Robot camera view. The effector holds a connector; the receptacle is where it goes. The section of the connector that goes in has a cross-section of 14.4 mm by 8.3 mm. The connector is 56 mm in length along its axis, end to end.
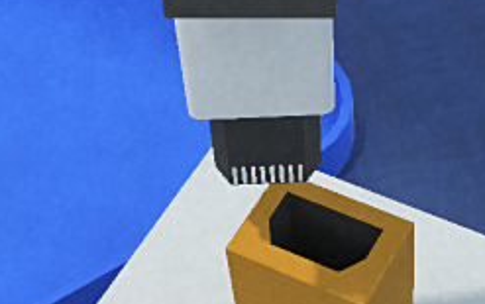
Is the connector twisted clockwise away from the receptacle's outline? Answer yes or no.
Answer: No
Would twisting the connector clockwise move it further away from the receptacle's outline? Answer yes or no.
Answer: No
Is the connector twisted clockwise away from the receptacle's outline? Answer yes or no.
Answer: No
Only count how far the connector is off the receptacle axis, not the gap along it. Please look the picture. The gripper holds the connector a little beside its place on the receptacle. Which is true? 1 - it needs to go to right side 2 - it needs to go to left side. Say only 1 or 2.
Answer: 1
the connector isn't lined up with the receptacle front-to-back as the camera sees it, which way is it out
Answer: back, away from the camera
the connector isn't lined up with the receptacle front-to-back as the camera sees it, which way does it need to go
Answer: forward, toward the camera
